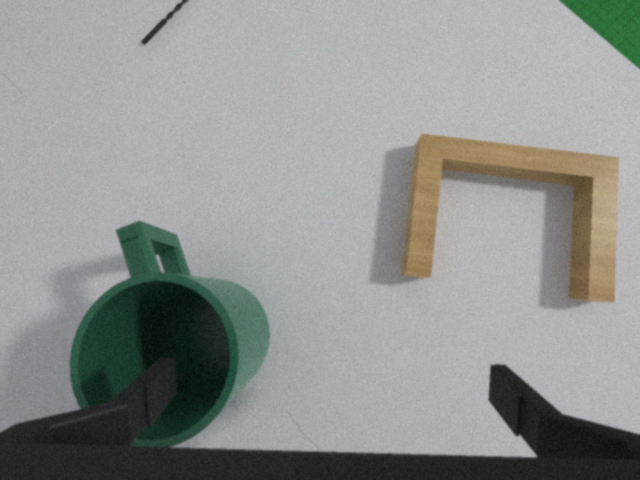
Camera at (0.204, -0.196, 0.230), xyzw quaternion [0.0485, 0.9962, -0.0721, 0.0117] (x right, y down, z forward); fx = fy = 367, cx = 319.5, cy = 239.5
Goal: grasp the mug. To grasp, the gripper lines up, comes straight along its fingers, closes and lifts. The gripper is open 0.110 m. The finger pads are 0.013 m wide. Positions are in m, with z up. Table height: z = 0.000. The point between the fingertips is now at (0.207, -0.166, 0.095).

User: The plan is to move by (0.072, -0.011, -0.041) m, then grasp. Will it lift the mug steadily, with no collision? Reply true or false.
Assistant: true
